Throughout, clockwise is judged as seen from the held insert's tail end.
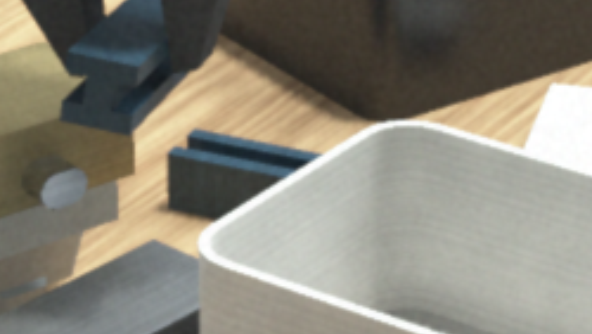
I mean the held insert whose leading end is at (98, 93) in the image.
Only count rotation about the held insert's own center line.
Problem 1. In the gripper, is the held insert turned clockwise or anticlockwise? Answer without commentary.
Anticlockwise
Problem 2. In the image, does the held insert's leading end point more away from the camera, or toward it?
Toward
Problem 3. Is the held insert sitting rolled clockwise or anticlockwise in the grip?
Anticlockwise
